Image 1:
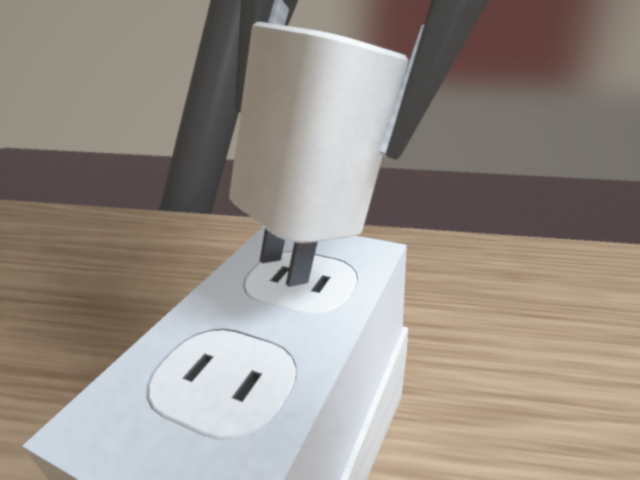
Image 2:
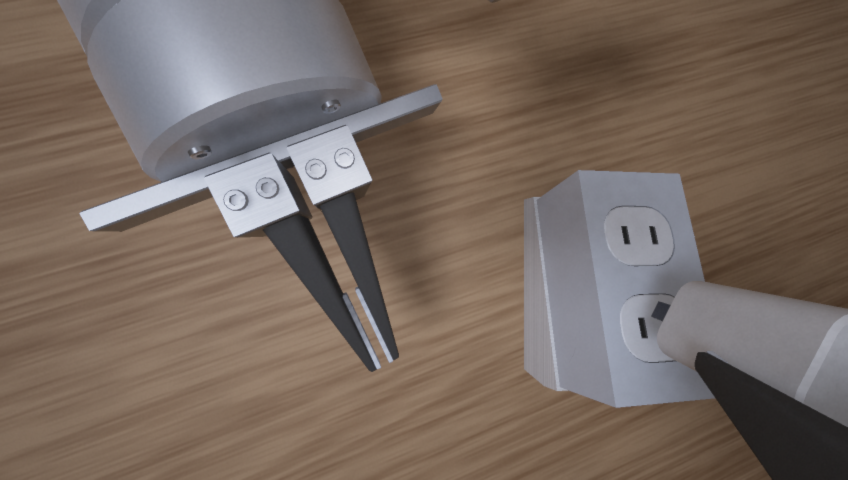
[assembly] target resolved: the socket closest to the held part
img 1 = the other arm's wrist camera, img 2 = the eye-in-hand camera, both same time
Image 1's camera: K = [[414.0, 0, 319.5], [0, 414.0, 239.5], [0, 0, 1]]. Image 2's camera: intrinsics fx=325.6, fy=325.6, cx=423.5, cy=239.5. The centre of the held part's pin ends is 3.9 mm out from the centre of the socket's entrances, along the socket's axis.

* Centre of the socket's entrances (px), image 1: (300,278)
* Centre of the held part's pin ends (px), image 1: (282,272)
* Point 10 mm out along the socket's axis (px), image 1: (296,248)
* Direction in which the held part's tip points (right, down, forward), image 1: [-0.21, 0.90, 0.38]
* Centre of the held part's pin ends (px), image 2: (671,316)
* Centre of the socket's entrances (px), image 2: (657,327)
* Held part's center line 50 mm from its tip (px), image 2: (843,379)
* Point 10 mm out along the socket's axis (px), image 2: (682,327)
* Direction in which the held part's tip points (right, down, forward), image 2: [0.03, -0.03, 1.00]
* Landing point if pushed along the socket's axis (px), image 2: (662,316)
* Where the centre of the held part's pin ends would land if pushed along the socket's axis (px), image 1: (284,284)
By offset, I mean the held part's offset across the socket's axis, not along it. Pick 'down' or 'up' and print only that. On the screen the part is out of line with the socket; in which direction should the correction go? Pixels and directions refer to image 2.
down
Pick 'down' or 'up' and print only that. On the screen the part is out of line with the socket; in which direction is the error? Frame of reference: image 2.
up
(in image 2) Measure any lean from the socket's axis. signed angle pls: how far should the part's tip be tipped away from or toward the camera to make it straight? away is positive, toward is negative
-10°
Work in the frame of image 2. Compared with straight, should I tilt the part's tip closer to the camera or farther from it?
Closer to the camera.
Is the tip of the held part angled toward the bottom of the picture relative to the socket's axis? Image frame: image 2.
No
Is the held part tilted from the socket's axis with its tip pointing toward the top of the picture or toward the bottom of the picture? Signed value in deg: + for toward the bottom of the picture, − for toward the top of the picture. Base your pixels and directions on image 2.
-15
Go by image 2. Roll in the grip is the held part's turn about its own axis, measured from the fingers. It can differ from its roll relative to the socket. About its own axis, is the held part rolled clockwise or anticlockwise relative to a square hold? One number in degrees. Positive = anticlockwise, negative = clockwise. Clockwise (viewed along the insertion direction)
-26
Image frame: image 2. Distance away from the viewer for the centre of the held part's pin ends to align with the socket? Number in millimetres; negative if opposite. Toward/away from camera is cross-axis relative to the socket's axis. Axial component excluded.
-2.6
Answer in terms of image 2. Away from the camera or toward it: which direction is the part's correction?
Toward the camera.
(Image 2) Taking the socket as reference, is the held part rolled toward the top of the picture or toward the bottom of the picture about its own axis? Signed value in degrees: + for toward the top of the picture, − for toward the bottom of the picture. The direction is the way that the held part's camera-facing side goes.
26
